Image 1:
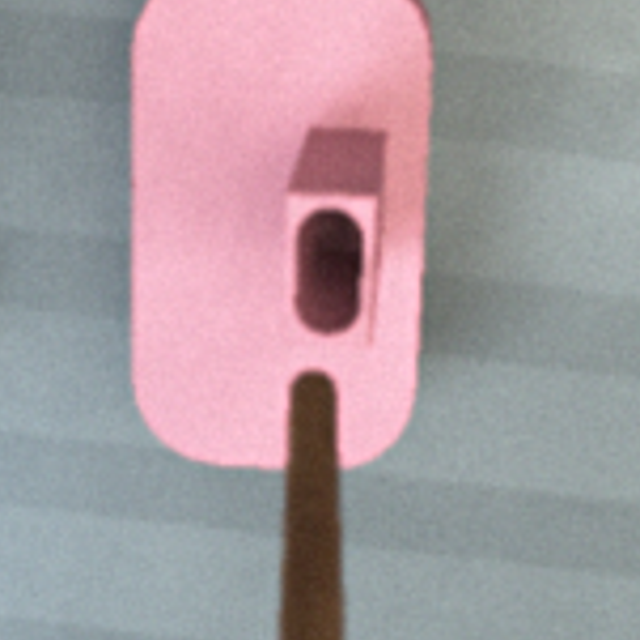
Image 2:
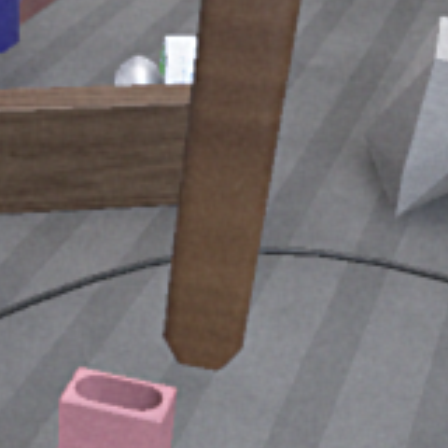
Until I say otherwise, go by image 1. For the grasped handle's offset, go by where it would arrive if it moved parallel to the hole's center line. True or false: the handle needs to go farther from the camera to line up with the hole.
False

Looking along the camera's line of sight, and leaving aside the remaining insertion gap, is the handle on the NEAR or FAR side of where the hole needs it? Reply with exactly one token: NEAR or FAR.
FAR

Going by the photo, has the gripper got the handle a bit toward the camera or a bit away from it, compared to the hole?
A bit away from the camera, 13 mm.

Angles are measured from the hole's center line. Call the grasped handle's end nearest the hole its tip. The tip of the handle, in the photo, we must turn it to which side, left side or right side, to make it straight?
right

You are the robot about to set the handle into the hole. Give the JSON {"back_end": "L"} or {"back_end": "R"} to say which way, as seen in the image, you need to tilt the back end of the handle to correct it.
{"back_end": "L"}

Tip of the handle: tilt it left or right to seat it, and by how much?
Right by 3.8°
